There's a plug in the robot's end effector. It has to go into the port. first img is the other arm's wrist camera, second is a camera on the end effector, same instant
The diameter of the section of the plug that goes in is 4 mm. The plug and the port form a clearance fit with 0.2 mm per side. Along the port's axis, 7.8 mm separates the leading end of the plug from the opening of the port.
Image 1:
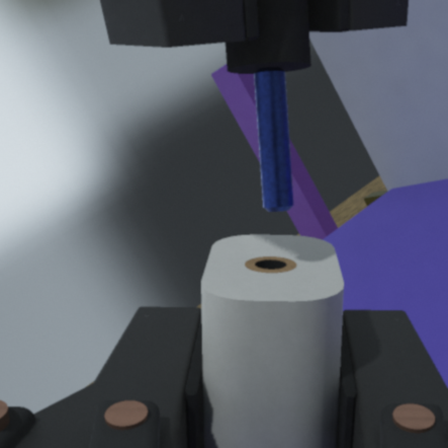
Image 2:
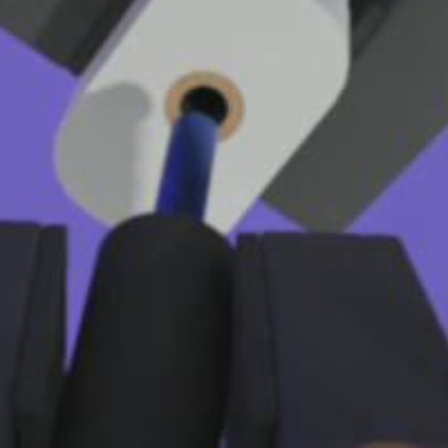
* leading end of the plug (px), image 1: (278, 210)
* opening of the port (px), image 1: (270, 264)
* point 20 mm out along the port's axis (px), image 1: (273, 113)
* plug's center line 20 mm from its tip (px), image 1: (268, 52)
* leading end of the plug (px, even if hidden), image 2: (195, 128)
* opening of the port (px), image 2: (204, 107)
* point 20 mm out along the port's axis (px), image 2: (183, 213)
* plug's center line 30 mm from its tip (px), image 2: (146, 386)
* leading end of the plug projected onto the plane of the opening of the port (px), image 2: (202, 92)
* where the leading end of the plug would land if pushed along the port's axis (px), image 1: (277, 267)
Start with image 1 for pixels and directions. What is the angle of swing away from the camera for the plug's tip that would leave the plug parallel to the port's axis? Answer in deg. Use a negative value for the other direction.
9.5
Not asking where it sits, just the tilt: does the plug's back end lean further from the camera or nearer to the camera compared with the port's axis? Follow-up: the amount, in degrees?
further, 9.5 degrees
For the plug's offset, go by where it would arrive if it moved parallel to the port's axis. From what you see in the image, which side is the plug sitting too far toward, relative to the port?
The right
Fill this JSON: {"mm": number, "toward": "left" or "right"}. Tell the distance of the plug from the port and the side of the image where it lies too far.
{"mm": 0.9, "toward": "right"}
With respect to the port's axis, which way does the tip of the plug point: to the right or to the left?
right
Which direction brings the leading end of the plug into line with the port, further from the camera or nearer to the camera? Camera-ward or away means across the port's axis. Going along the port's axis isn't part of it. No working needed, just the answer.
further
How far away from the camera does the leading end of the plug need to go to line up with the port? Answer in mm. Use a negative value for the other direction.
1.1
